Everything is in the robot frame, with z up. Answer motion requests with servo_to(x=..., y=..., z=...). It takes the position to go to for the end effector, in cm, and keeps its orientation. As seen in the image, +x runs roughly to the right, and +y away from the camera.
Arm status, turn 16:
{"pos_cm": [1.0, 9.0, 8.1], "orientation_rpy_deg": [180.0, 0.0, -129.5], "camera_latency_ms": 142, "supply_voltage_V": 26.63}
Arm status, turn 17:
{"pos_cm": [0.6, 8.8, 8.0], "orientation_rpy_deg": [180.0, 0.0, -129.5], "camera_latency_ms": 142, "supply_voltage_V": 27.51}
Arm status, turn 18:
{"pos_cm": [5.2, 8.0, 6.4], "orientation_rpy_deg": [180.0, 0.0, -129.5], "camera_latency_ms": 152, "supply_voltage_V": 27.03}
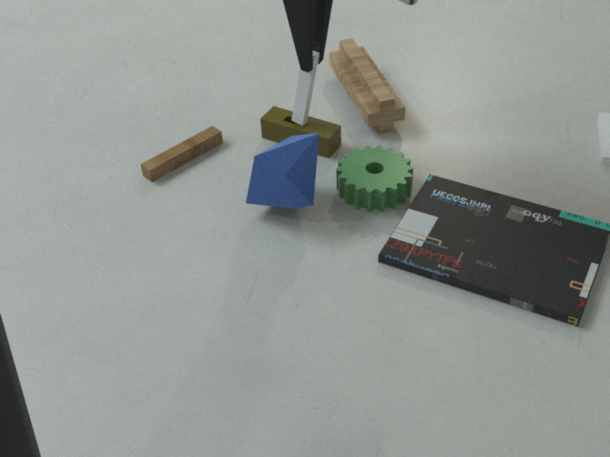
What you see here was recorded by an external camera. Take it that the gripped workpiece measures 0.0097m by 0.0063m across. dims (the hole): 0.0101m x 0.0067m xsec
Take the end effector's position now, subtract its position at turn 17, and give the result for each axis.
[4.6, -0.8, -1.6]
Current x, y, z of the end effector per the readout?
[5.2, 8.0, 6.4]
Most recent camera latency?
152 ms
